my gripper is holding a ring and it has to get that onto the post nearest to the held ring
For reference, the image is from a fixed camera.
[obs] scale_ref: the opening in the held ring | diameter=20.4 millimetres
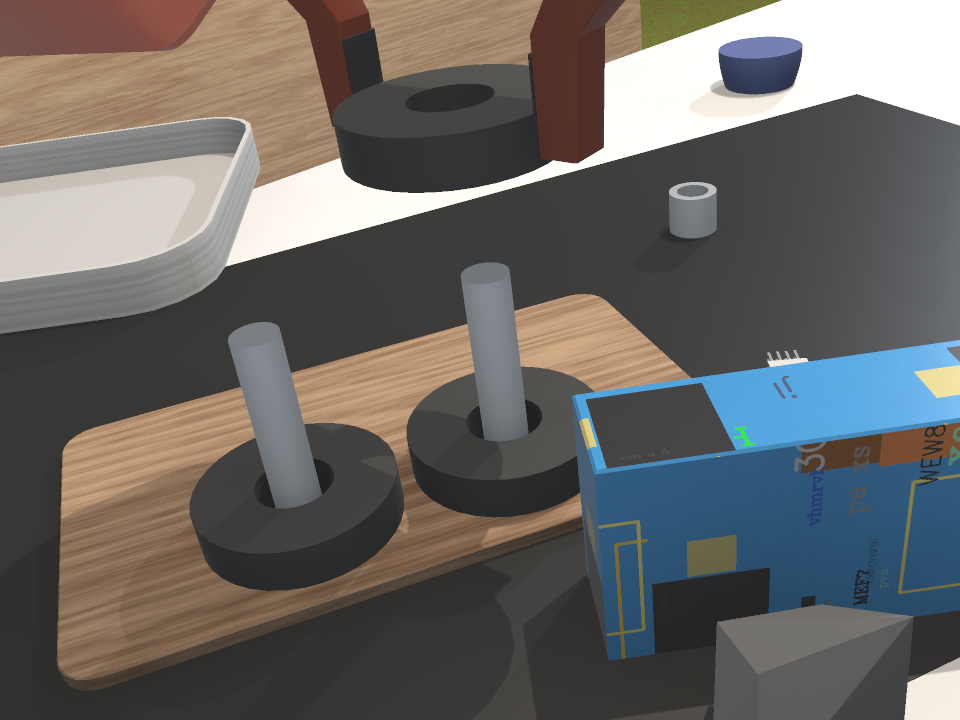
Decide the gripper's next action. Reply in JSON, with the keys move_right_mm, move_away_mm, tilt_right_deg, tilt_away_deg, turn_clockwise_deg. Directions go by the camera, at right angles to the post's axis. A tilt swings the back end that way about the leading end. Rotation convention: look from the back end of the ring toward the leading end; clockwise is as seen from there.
{"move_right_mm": 2.7, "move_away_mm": -0.7, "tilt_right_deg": 0, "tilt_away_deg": 0, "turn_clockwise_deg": 0}

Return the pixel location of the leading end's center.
[456, 149]

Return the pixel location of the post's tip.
[485, 273]

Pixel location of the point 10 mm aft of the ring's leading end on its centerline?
[450, 105]

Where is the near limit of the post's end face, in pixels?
[486, 283]

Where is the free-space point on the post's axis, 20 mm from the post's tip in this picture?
[474, 196]

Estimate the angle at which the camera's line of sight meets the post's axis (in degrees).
64 deg

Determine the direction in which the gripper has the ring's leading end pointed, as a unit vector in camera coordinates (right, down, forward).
[0.12, 0.85, 0.51]

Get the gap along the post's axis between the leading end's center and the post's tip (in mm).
31.5 mm

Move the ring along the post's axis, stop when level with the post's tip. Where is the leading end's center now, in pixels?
[473, 273]

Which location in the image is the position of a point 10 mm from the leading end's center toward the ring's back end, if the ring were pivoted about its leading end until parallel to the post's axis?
[450, 105]
